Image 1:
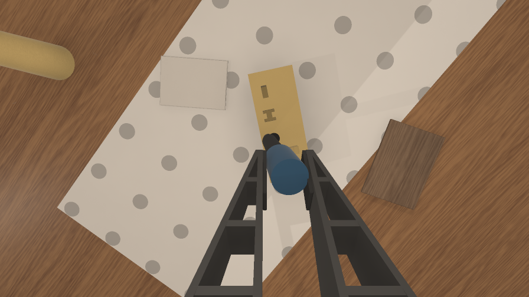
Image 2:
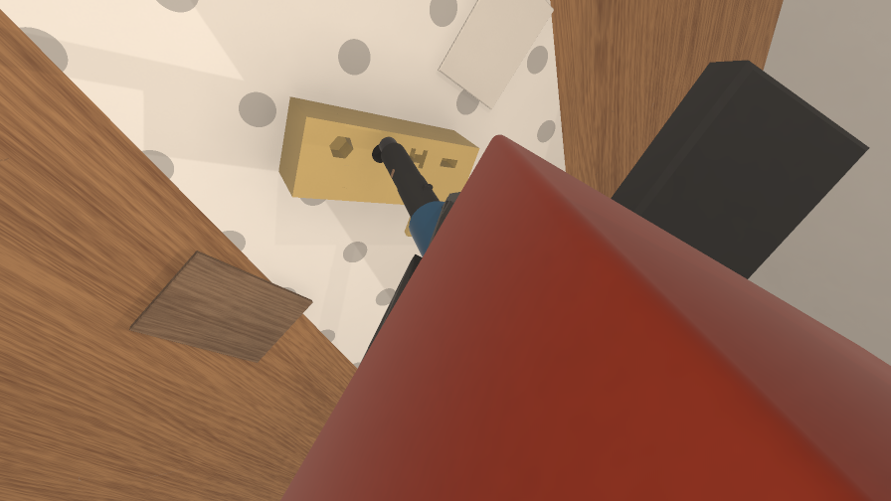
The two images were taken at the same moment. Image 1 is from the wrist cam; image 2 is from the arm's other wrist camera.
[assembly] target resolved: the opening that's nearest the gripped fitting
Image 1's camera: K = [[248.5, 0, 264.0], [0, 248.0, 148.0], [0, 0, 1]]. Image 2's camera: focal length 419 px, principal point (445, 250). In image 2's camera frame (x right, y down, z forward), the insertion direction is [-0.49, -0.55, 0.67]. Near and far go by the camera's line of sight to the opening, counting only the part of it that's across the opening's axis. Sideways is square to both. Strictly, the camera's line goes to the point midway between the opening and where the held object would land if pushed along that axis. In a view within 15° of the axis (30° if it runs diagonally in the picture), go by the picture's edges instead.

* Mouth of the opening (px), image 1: (274, 138)
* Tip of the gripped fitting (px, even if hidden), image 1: (268, 138)
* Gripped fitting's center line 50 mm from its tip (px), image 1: (276, 153)
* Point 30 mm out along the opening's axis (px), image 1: (274, 142)
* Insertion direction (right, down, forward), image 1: [0.02, -0.13, 0.99]
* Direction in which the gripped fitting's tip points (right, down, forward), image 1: [-0.10, -0.23, 0.97]
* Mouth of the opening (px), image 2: (381, 153)
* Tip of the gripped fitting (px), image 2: (387, 144)
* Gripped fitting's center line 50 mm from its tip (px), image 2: (420, 201)
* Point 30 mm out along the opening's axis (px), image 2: (408, 180)
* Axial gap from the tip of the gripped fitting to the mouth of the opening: 2 mm
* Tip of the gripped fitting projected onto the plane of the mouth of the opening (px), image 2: (386, 143)
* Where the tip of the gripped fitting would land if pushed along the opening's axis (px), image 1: (268, 138)
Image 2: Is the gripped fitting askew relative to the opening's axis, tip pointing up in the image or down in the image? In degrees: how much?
Up, 8°
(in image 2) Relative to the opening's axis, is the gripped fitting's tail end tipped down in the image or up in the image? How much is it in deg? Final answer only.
Down, 8°
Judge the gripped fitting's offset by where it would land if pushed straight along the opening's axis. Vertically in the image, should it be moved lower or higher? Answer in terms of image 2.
Lower
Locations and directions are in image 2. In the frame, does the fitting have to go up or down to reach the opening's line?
It has to go down in the frame.
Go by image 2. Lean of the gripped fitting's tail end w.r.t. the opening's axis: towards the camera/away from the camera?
Towards
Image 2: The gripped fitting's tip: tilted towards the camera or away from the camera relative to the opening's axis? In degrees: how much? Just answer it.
Away, 3°
